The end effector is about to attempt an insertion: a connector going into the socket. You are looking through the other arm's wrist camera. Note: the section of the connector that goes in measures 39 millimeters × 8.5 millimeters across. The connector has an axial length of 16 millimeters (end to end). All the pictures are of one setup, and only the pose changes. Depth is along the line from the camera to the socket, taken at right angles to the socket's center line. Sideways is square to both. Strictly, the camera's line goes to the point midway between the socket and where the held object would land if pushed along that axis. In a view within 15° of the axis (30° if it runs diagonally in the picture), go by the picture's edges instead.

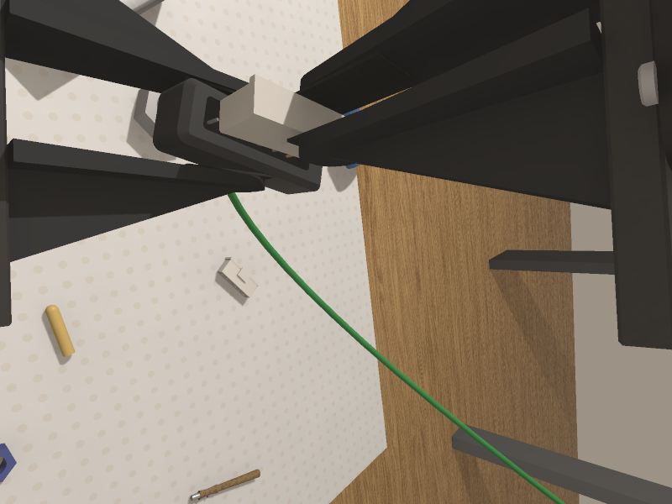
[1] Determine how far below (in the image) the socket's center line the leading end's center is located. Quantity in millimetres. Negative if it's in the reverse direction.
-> +1.2

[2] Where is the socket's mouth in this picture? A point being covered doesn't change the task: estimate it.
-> [263, 137]

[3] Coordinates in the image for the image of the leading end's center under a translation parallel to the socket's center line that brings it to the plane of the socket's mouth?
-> [259, 143]

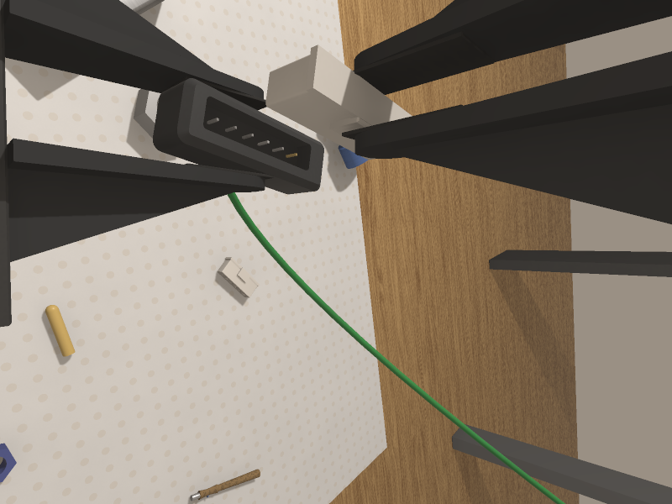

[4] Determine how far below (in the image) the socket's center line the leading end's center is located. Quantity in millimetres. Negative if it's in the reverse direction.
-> +0.2

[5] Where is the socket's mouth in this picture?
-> [263, 137]

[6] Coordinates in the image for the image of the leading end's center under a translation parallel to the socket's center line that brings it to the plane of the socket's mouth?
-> [263, 138]

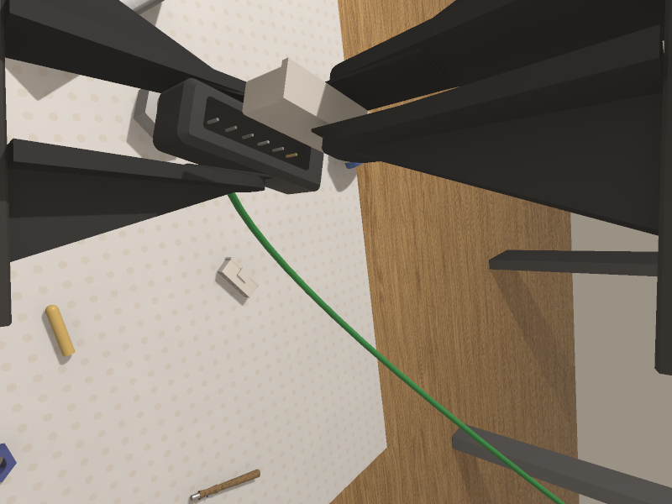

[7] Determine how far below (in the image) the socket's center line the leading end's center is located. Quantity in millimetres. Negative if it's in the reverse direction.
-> 0.0

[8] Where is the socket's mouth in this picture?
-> [263, 137]

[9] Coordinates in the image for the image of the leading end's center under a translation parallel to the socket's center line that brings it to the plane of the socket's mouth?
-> [263, 137]

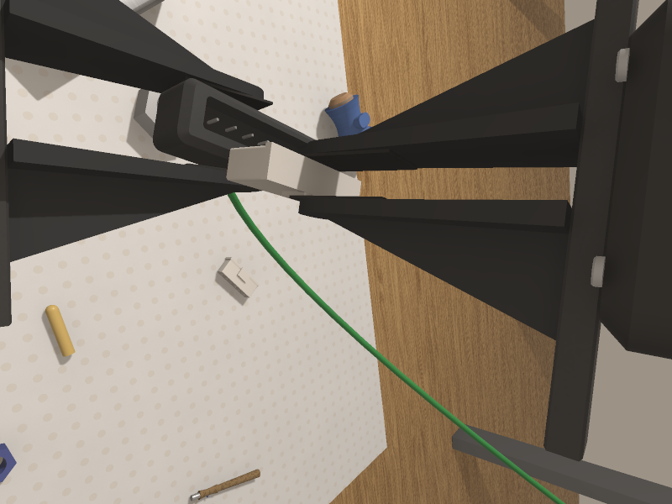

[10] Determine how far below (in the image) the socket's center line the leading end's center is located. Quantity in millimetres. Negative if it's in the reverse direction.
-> +13.2

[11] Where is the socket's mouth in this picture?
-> [263, 137]

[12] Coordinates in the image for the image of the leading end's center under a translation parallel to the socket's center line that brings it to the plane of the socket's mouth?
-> [270, 182]

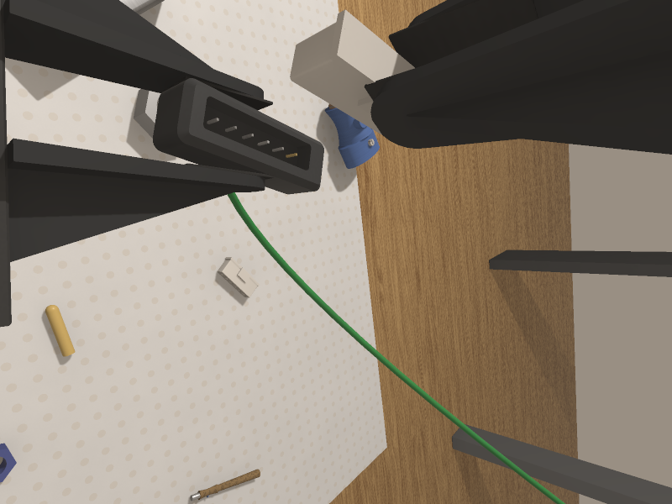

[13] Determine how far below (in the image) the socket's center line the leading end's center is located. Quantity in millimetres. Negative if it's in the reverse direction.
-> -2.5

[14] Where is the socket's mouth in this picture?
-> [263, 137]

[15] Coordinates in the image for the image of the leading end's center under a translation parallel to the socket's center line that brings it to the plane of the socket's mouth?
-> [264, 128]

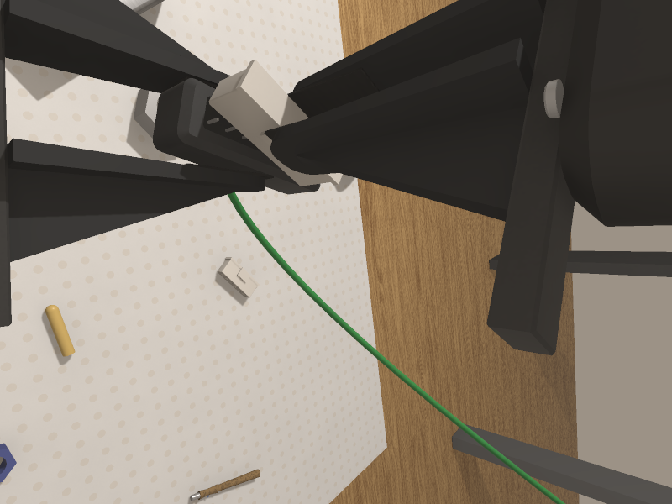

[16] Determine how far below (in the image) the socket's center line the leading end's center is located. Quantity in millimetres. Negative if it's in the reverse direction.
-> +0.3

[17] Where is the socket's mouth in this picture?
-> [263, 137]

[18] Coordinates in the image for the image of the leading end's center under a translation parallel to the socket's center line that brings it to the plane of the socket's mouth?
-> [264, 138]

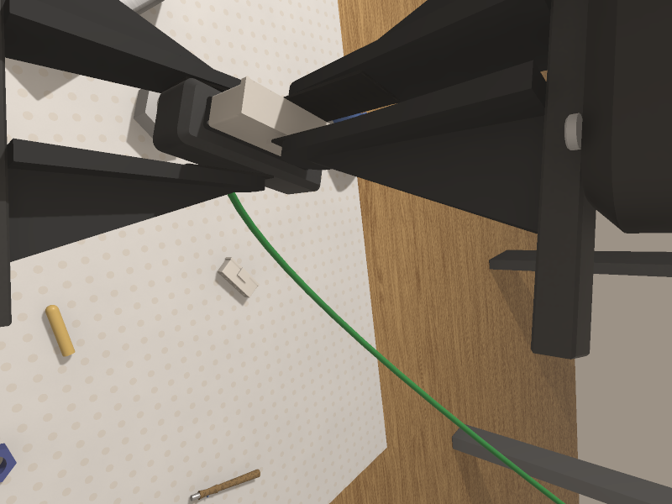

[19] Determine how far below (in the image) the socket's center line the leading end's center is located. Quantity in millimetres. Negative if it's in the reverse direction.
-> 0.0

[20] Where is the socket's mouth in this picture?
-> [263, 137]

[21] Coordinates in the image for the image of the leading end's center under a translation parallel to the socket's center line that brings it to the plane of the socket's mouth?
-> [263, 137]

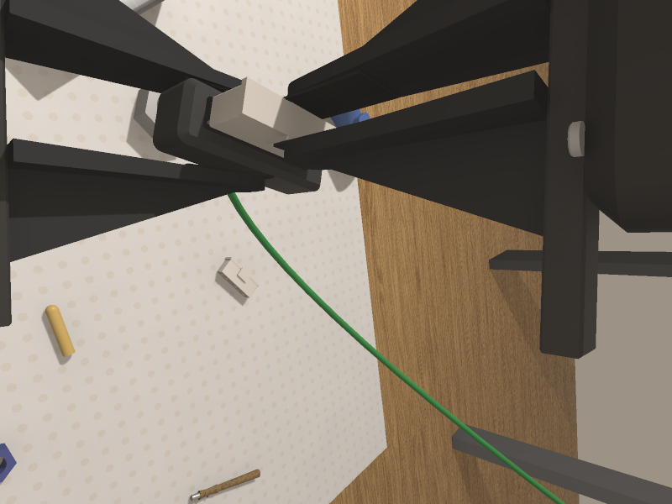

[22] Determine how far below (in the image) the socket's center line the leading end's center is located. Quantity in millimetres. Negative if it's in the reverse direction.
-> +0.2

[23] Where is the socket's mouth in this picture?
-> [263, 137]

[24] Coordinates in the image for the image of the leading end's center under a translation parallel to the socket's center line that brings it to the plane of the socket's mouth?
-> [264, 138]
